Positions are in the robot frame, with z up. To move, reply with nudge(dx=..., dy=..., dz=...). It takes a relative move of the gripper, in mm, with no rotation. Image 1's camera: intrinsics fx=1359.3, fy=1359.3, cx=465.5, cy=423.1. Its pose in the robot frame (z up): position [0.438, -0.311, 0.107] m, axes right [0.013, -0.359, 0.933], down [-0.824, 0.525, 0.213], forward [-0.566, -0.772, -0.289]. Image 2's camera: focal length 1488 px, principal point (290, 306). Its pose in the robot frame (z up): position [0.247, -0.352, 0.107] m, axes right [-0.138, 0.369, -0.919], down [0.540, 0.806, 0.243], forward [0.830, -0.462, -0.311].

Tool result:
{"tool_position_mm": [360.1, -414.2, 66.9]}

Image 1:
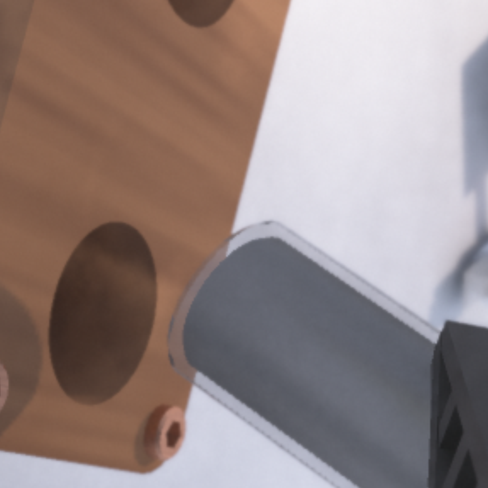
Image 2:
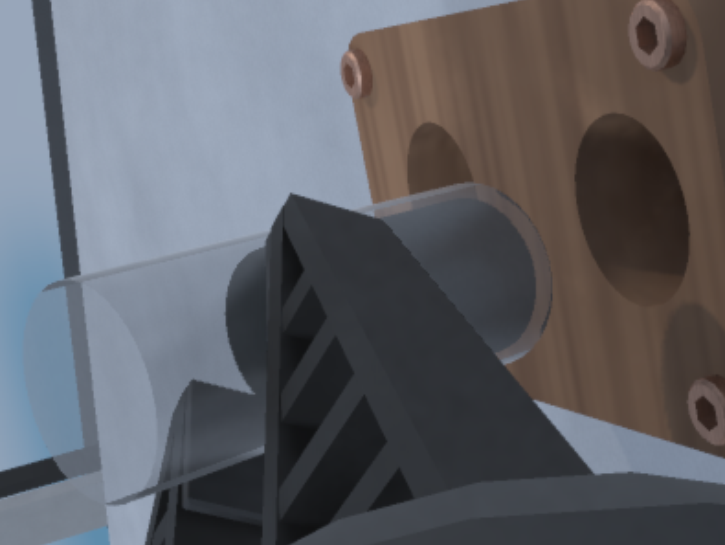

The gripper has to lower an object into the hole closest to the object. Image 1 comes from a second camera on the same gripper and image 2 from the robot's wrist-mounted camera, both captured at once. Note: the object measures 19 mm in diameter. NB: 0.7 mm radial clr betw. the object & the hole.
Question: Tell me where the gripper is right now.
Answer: [360.1, -414.2, 66.9]

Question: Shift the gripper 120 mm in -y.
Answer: nudge(dx=0.0, dy=-120.0, dz=0.0)

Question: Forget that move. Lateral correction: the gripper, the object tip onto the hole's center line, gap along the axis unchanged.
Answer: nudge(dx=-5.4, dy=0.3, dz=0.0)
